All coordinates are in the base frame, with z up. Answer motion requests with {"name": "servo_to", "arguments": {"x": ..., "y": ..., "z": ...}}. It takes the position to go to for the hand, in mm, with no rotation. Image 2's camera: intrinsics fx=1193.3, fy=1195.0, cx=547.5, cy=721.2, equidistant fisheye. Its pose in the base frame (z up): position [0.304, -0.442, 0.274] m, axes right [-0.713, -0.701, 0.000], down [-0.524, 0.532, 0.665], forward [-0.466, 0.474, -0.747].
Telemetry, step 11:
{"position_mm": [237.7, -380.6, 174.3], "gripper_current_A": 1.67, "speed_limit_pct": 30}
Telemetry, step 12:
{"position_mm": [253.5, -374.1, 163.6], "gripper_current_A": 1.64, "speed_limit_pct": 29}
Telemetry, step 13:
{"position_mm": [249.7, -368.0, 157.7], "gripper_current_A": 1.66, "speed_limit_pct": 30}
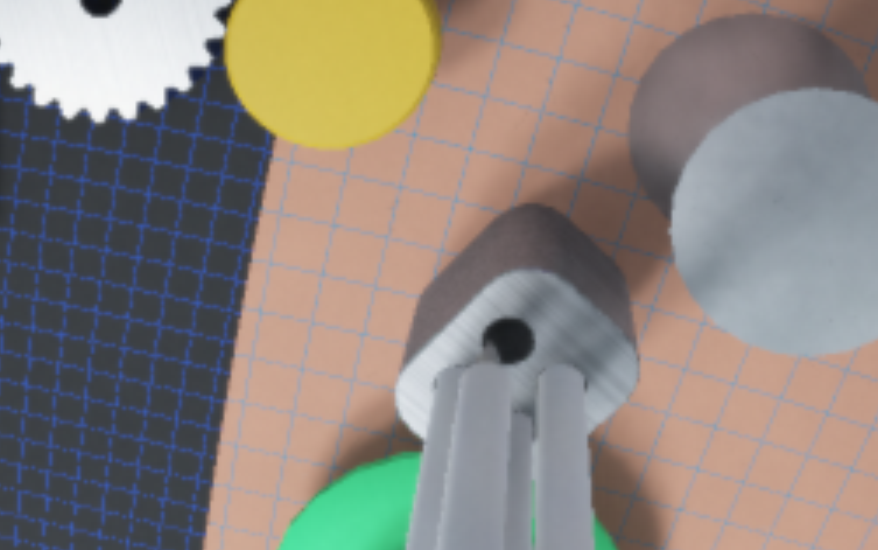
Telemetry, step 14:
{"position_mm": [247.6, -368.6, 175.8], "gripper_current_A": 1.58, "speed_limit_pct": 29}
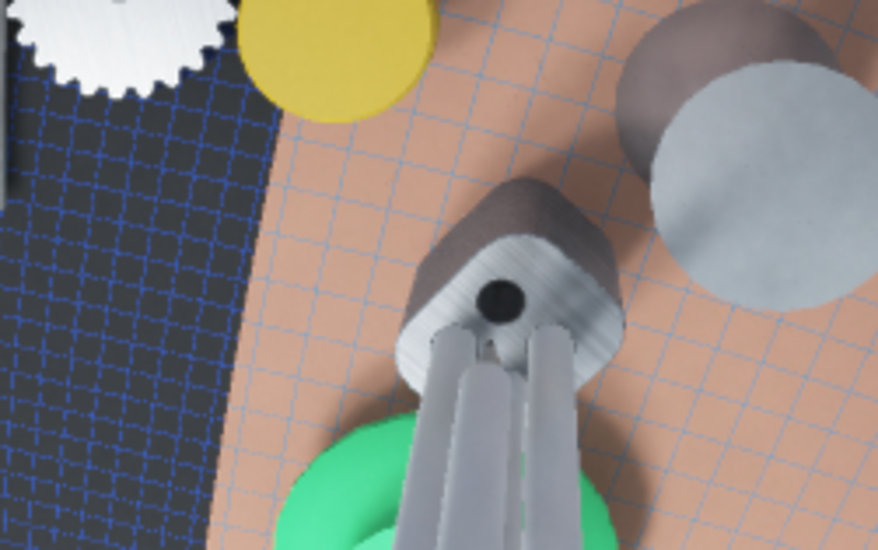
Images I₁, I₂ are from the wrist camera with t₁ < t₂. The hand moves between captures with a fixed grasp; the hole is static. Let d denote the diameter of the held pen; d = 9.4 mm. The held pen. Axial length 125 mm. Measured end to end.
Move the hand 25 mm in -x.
{"name": "servo_to", "arguments": {"x": 222.6, "y": -368.6, "z": 175.8}}

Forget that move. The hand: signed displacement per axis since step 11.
[9.9, 12.0, 1.5]
